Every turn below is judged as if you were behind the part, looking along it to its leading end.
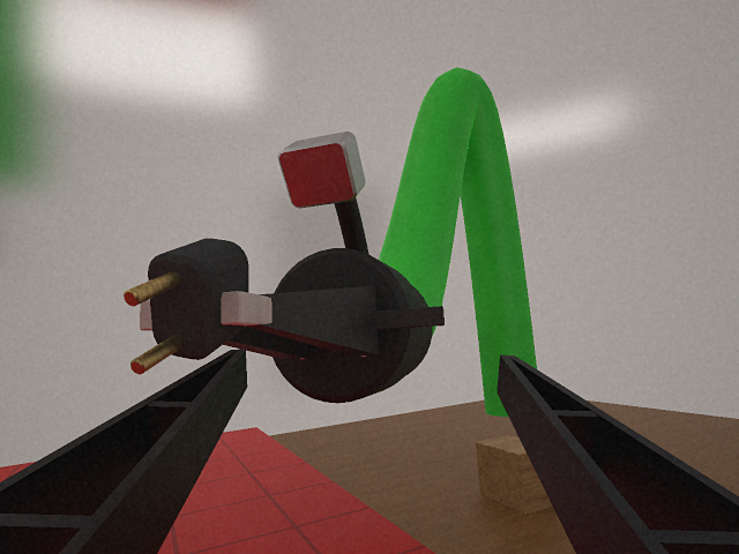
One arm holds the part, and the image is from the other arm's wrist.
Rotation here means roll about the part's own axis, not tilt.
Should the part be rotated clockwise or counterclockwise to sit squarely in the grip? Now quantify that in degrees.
14 degrees clockwise
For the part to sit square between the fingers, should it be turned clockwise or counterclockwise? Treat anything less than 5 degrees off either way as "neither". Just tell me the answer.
Clockwise
